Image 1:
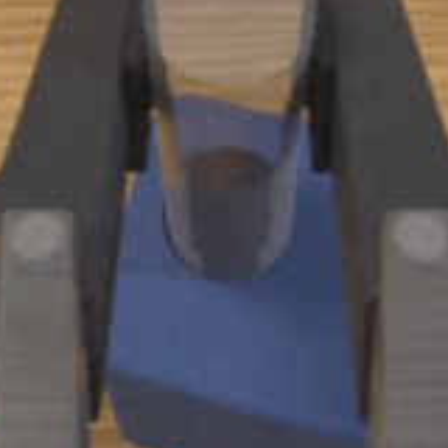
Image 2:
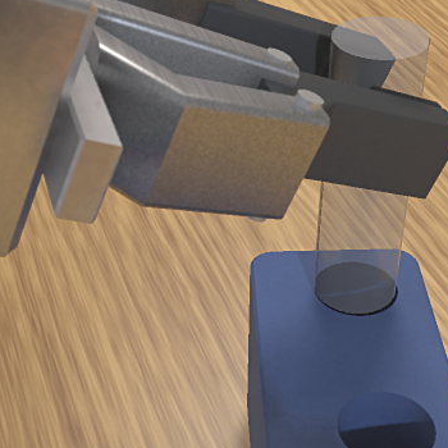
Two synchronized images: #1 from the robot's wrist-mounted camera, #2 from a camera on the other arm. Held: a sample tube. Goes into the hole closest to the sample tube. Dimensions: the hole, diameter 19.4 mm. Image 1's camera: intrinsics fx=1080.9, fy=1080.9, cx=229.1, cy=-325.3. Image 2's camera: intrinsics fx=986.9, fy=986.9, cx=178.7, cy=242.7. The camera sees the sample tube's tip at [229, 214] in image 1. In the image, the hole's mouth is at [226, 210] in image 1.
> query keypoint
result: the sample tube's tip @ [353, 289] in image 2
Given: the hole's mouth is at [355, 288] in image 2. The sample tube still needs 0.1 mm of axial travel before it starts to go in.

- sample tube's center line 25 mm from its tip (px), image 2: [363, 201]
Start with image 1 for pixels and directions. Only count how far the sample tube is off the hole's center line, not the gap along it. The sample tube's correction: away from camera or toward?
Away from the camera.
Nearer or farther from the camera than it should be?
nearer
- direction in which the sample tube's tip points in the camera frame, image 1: [0.00, 0.71, 0.70]
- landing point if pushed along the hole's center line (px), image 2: [353, 289]
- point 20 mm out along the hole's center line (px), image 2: [363, 218]
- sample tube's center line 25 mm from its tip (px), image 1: [229, 146]
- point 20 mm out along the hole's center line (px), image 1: [226, 157]
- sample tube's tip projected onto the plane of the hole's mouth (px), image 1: [229, 215]
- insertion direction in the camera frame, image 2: [0.03, 0.79, 0.61]
